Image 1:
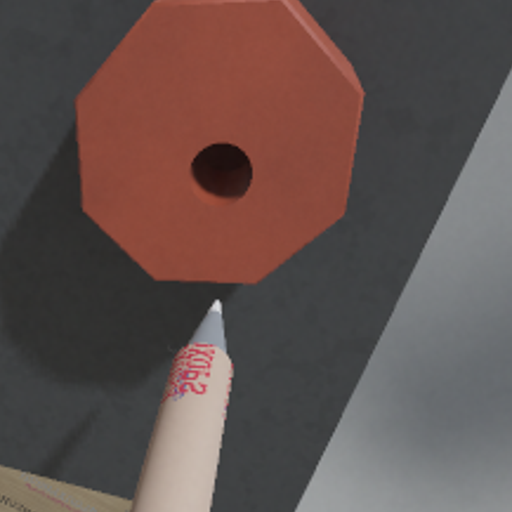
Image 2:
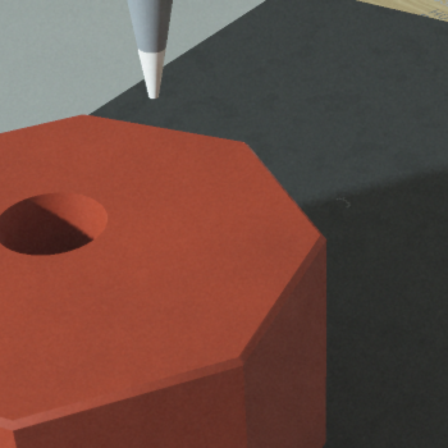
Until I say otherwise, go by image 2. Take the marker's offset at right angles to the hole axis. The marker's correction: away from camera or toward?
Toward the camera.

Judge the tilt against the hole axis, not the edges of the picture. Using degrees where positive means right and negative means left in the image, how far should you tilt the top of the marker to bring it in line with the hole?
-3°

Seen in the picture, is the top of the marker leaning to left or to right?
right

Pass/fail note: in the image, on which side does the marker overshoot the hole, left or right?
Right

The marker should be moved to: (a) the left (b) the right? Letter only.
a

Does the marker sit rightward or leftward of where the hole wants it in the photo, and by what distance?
Rightward, 20.8 mm
